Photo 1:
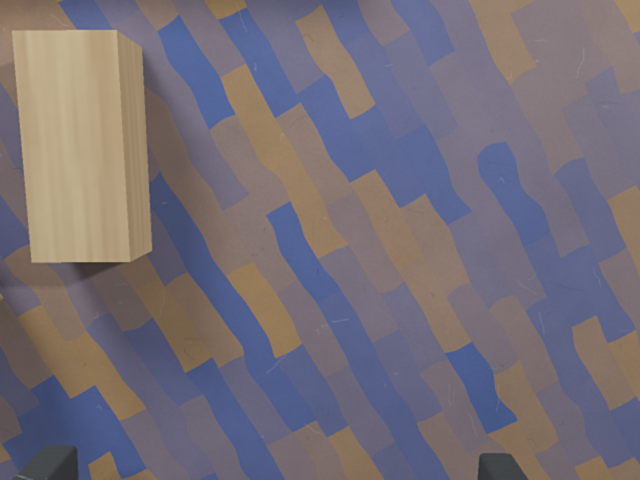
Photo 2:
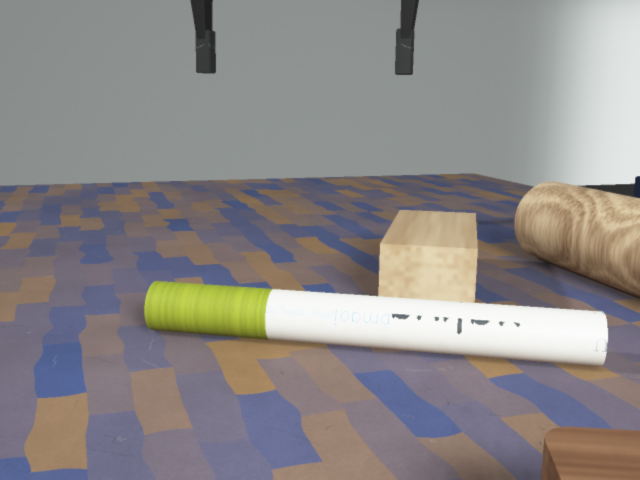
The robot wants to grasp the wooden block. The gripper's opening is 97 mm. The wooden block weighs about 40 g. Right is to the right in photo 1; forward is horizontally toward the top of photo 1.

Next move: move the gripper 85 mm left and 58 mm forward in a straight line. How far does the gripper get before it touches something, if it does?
All the way
